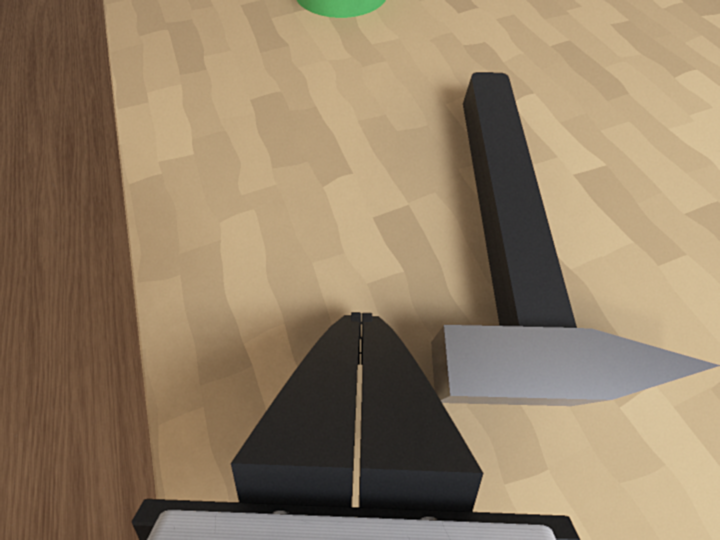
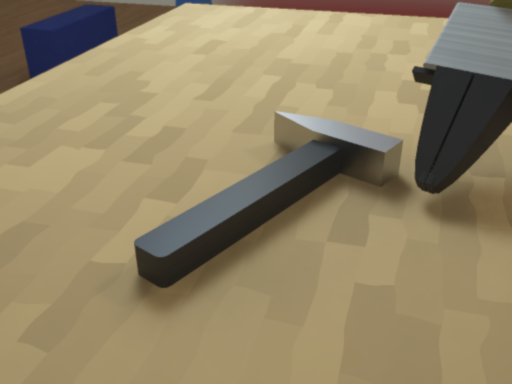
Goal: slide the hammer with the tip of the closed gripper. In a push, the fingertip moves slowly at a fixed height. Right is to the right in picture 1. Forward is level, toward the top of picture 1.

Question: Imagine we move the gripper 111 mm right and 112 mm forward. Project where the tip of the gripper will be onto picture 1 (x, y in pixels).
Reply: (534, 156)

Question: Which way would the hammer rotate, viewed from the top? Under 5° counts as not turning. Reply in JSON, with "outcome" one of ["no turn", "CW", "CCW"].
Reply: {"outcome": "CW"}
